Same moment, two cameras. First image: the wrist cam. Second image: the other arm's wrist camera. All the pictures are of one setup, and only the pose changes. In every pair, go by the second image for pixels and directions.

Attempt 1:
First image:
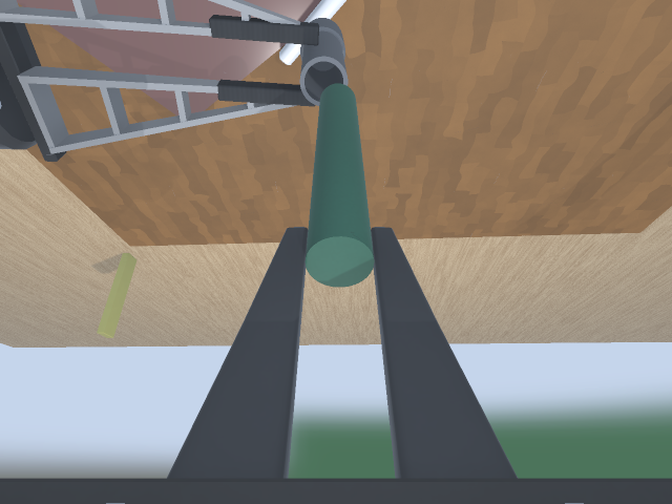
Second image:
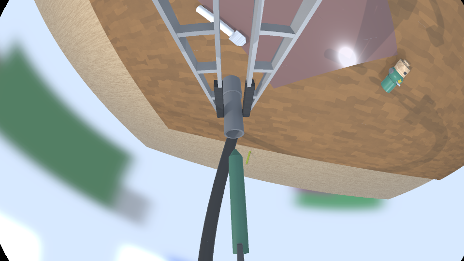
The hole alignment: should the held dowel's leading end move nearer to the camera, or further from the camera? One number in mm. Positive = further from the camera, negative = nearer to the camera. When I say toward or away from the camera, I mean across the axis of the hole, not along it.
-4.8
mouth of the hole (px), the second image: [234, 134]
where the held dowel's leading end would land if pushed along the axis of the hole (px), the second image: [234, 136]

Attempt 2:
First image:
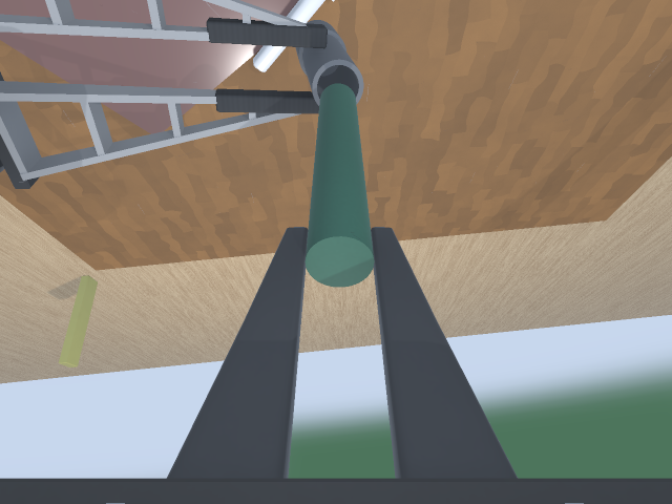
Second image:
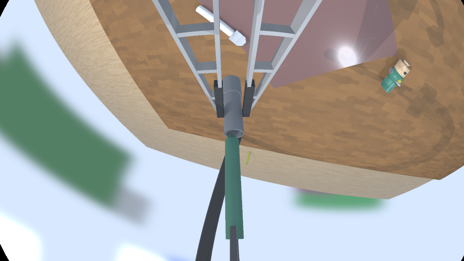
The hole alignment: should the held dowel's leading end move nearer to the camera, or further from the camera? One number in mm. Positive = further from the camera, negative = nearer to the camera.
0.1
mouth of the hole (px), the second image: [234, 134]
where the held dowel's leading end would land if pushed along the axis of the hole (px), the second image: [231, 134]

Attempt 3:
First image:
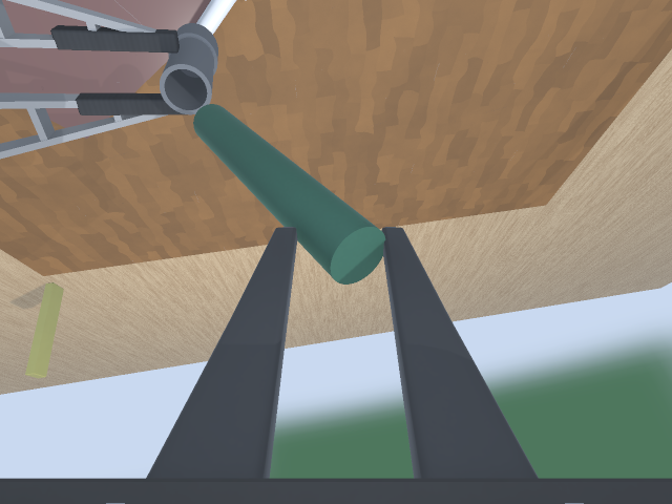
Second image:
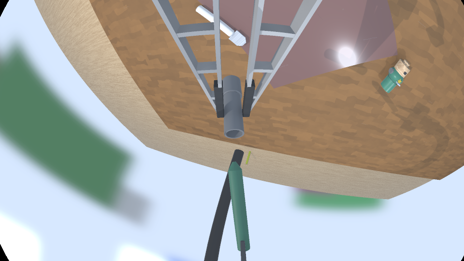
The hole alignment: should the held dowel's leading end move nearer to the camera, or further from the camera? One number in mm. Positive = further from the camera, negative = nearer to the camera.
-7.8
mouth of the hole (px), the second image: [234, 134]
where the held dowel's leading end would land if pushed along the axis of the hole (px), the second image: [232, 137]

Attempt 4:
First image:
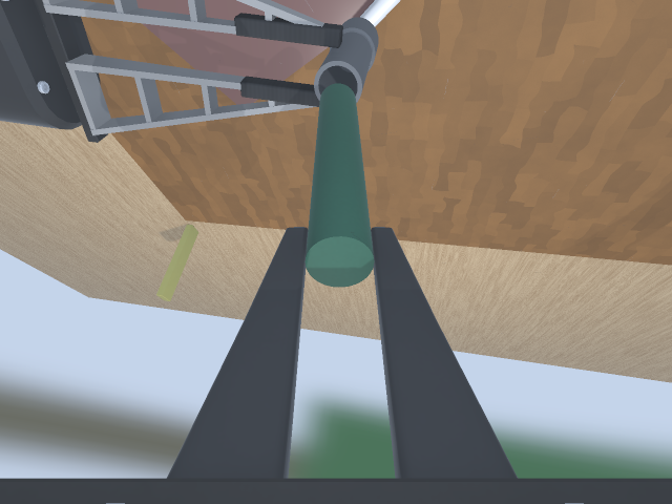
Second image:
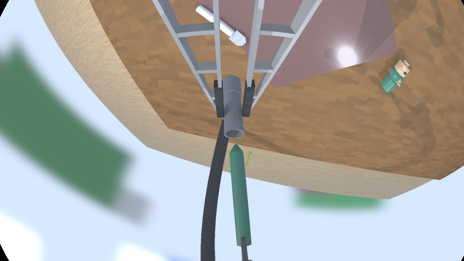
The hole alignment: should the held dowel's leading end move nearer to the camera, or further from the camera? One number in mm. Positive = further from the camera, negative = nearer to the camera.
-1.4
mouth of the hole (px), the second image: [234, 134]
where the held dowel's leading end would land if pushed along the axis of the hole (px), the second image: [235, 134]

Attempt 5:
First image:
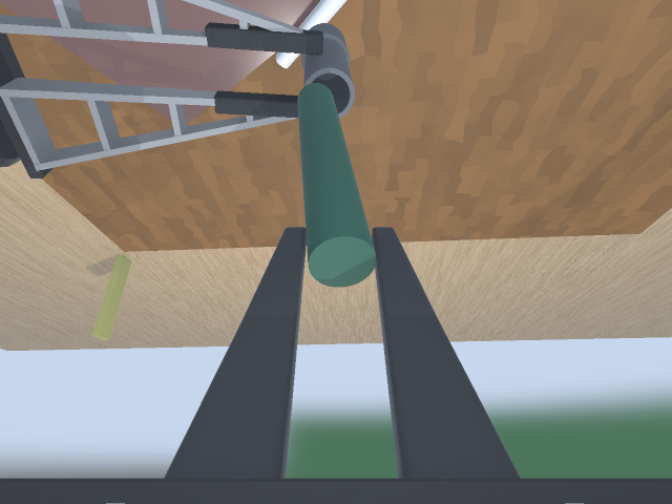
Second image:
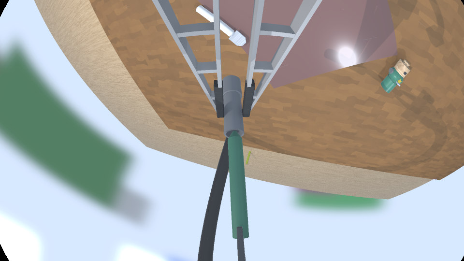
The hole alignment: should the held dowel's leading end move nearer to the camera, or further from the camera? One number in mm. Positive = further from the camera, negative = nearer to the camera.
5.3
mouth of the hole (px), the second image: [234, 134]
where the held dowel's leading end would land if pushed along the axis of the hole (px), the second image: [234, 131]

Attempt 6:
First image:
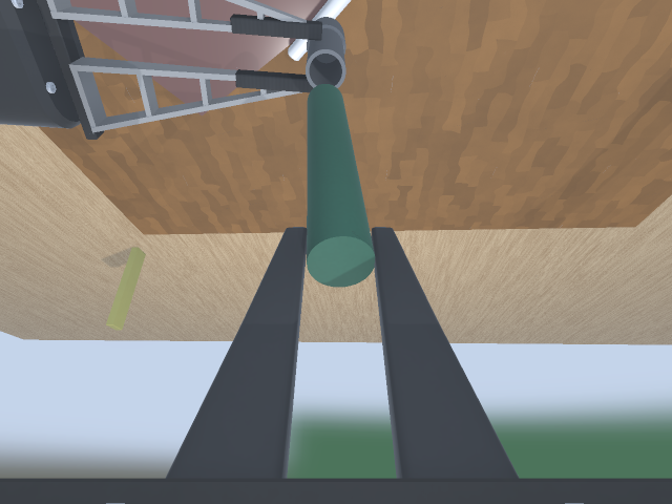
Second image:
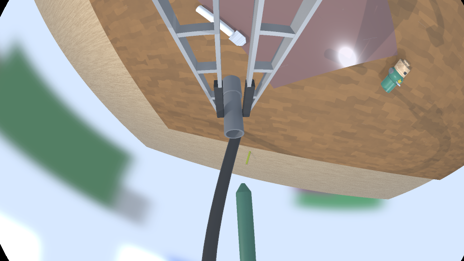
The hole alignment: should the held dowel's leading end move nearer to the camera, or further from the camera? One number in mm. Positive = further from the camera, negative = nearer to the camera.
0.1
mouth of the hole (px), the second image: [234, 134]
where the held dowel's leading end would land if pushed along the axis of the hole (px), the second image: [239, 133]
